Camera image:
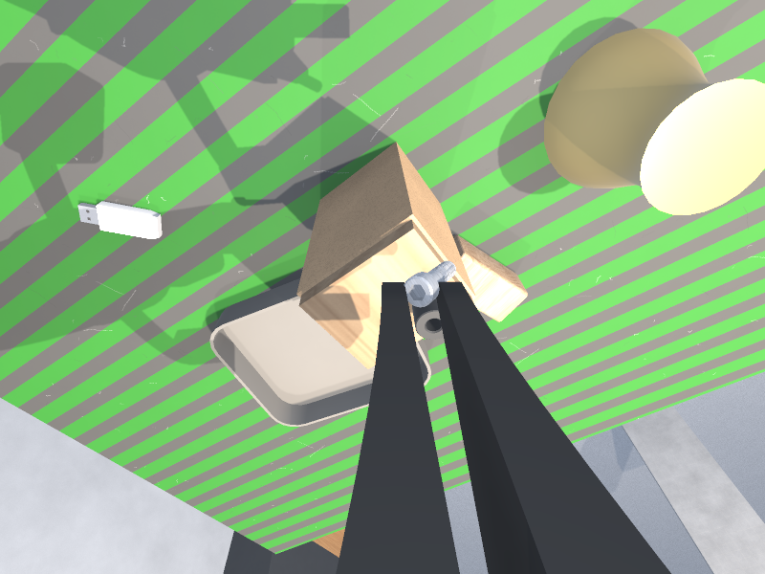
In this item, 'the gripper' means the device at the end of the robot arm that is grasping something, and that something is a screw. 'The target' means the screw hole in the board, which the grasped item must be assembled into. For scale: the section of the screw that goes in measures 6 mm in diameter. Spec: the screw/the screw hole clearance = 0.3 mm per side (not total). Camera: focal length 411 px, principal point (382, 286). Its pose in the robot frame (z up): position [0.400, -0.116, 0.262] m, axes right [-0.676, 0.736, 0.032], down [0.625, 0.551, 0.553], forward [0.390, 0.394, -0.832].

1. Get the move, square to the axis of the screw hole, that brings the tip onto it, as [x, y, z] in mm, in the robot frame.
[25.4, 22.7, 0.0]

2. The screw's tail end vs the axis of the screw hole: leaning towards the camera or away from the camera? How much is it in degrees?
towards, 22 degrees

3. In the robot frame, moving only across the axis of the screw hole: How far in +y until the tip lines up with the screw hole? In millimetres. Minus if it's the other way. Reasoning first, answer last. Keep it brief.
Move right ≈ -9.9 mm, along [-0.85, 0.52, 0.00]
Move away from the camera ≈ 32.6 mm, along [0.52, 0.85, 0.00]
y: -9.9 × 0.52 + 32.6 × 0.85 = 22.6 mm
Answer: +22.6

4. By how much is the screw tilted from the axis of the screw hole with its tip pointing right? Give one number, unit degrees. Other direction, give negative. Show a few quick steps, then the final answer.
Tip at (448, 269)
20 mm back along its center line: (423, 287)
If it were straight, that would be at (459, 304)
The difference has a component of 30.5 px left
At about 3.48 px/mm, that's 30.5 / 3.48 = 8.8 mm
Its tail end leans asin(8.8 / 20) = 26° that way, so its tip points right
Answer: +26

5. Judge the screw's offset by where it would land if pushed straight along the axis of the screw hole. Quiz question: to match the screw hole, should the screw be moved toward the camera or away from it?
Away from it

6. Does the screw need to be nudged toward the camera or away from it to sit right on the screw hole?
Away from it

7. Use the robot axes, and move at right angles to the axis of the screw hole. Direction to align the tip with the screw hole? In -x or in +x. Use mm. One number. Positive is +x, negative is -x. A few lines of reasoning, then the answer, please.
Move right ≈ -9.9 mm, along [-0.85, 0.52, 0.00]
Move away from the camera ≈ 32.6 mm, along [0.52, 0.85, 0.00]
x: -9.9 × -0.85 + 32.6 × 0.52 = 25.4 mm
Answer: +25.4

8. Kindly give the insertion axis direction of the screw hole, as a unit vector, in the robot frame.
[0.00, 0.00, -1.00]

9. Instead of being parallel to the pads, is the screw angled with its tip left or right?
right
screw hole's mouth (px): (434, 325)
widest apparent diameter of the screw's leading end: 17 px
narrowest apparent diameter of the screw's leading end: 16 px
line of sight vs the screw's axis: 26 degrees
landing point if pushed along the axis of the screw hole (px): (442, 250)
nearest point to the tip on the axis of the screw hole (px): (438, 346)
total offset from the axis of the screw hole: 34.1 mm
